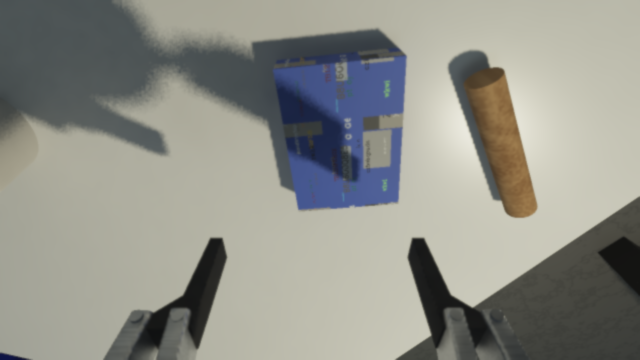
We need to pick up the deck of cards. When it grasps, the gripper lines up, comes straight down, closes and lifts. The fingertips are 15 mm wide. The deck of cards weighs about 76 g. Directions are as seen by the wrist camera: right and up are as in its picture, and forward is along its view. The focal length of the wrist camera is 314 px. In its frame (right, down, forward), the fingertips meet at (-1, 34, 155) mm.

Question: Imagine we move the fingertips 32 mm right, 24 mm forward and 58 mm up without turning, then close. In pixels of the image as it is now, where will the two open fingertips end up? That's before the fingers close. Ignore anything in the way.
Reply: (293, 136) and (453, 136)

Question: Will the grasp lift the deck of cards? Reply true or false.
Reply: false
